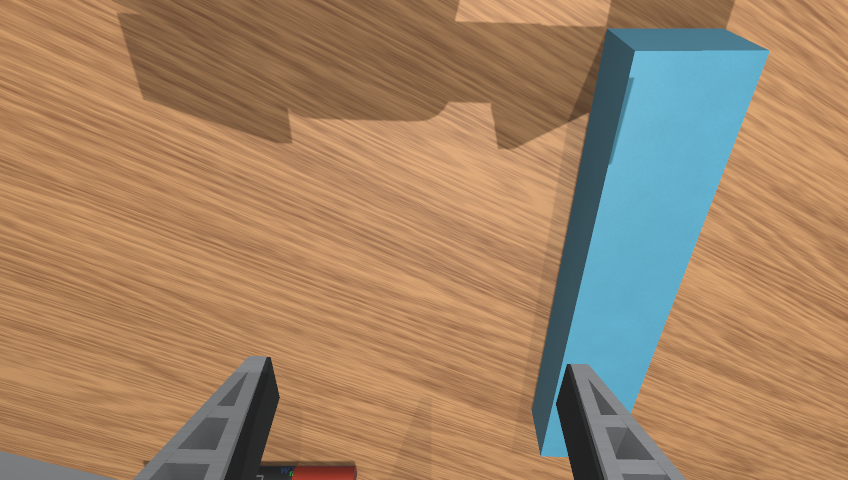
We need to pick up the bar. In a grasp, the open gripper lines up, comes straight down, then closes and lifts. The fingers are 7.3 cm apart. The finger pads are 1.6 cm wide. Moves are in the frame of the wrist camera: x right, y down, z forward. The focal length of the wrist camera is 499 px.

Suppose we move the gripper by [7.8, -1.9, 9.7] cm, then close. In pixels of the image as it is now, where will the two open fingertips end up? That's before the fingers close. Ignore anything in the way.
[513, 276] and [675, 280]

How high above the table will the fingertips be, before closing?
1.3 cm

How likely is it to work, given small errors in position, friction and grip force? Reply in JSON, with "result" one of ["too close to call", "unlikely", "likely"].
{"result": "likely"}
